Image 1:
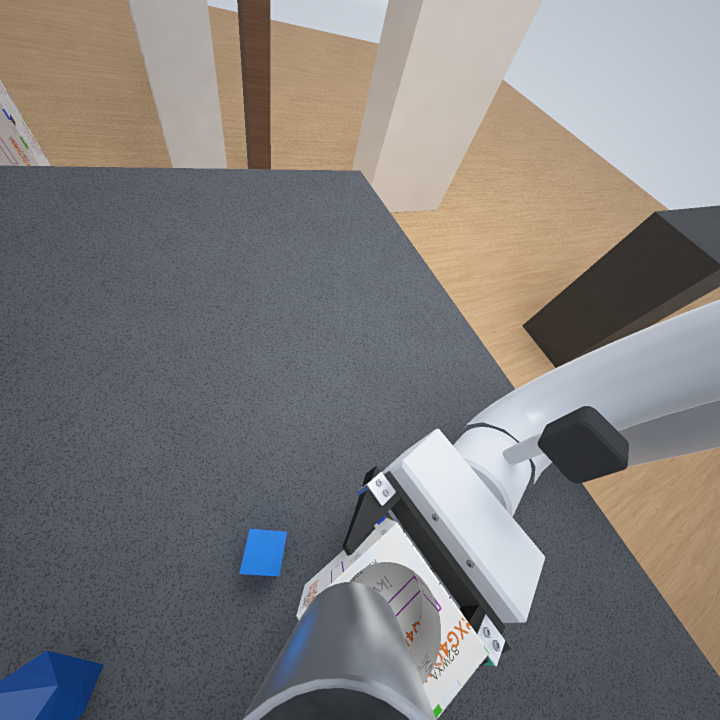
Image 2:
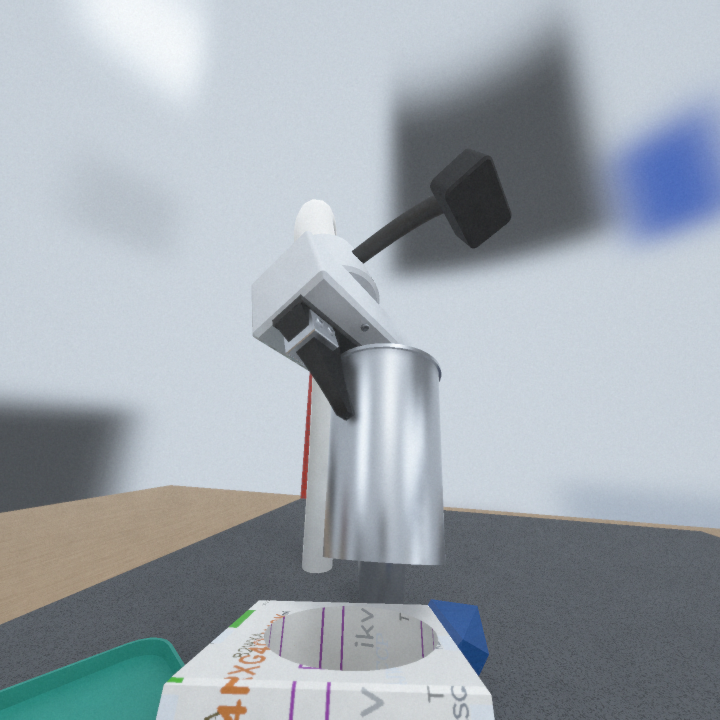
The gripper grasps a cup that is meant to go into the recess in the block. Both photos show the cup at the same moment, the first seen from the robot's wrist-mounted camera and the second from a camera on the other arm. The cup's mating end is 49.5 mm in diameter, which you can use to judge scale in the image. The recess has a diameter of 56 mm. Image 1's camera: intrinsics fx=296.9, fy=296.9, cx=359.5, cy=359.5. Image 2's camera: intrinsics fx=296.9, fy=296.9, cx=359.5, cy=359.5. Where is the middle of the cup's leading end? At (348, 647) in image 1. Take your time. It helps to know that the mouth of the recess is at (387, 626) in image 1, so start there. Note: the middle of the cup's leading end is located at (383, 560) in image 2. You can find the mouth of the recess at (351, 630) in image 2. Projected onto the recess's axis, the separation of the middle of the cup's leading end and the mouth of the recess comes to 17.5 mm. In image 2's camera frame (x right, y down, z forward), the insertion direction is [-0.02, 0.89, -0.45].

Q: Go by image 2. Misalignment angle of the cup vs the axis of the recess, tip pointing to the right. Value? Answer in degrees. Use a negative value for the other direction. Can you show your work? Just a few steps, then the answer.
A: Tip at (383, 560)
50 mm back along its center line: (384, 439)
If it were straight, that would be at (381, 436)
The difference has a component of 3.0 px to the right
At about 2.04 px/mm, that's 3.0 / 2.04 = 1.5 mm
Its rear end leans asin(1.5 / 50) = 2° that way, so its tip points to the left
Answer: -2

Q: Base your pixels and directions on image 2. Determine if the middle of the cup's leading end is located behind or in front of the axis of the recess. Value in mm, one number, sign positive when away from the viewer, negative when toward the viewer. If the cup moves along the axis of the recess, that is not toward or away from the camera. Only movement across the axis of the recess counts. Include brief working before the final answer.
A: Image 2: tip at (383, 560), recess at (351, 630)
Image 1: tip at (348, 647), recess at (387, 626)
Let g be the gap along the axis, d the offset away from image 2's camera, and s the offset to the right in image 2
s ≈ 11.4 mm
In image 2 it looks 21.4 mm out along the axis: 0.96 g + 0.27 d - 0.01 s = 21.4
In image 1 it looks -19.3 mm across the axis (right is positive): -0.98 d - 0.18 s = -19.3
Solving: g = 17.5 mm, d = 17.6 mm
Answer: 17.6

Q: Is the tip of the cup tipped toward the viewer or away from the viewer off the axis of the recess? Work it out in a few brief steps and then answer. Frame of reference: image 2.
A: If it were straight, the cup would be seen about 83° from end-on
It's seen about 88° from end-on
Its rear end leans 88 - 83 = 5° away from the viewer, so its tip points toward the viewer
Answer: Toward
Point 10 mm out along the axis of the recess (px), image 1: (391, 635)
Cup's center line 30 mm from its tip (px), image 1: (345, 692)
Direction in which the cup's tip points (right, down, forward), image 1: [0.00, 0.37, 0.93]
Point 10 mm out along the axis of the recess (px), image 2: (352, 592)
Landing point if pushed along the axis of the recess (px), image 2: (383, 615)
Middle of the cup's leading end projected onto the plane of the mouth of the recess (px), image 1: (346, 630)

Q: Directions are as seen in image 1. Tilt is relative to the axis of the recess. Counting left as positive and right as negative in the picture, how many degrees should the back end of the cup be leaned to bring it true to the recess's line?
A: -6°

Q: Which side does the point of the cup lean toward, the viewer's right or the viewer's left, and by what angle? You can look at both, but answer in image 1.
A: The viewer's right, 6°
